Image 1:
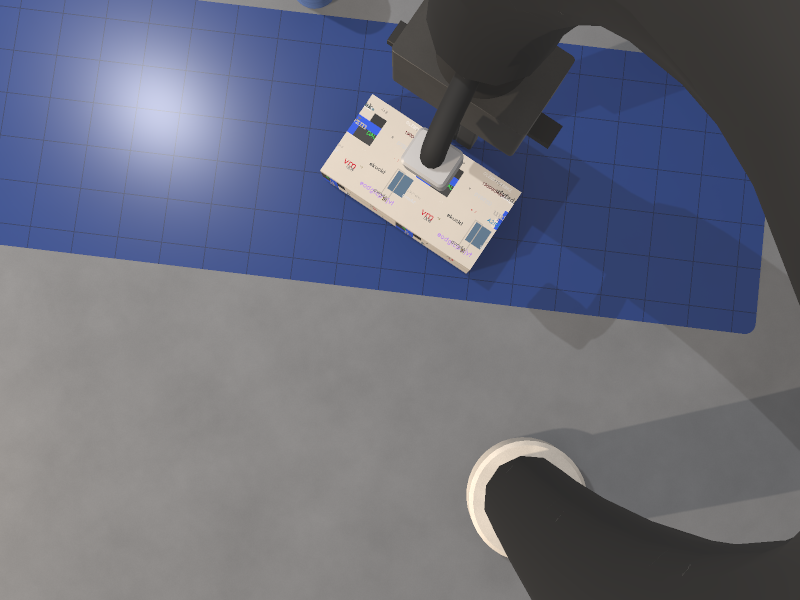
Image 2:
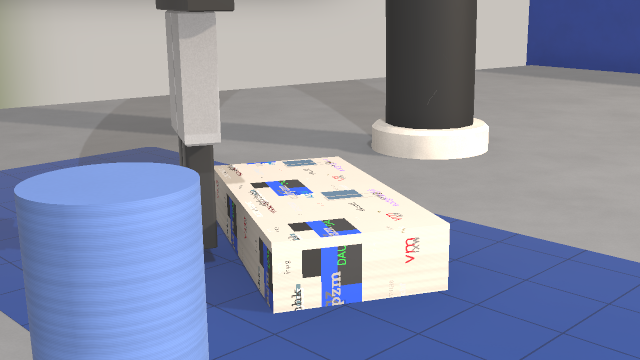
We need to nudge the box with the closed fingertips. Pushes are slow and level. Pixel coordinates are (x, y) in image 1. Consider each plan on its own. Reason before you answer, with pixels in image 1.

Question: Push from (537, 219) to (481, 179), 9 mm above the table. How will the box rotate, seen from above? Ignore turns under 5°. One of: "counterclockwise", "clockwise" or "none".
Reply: Center of mass: (420, 185)
Looking along the push, its line passes 33 mm right of the center of mass.
Pushing on the right turns it counterclockwise.
Answer: counterclockwise

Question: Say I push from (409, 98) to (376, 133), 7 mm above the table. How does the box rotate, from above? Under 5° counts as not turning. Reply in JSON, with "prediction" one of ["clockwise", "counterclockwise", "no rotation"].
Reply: Center of mass: (420, 185)
Looking along the push, its line passes 55 mm right of the center of mass.
Pushing on the right turns it counterclockwise.
Answer: {"prediction": "counterclockwise"}
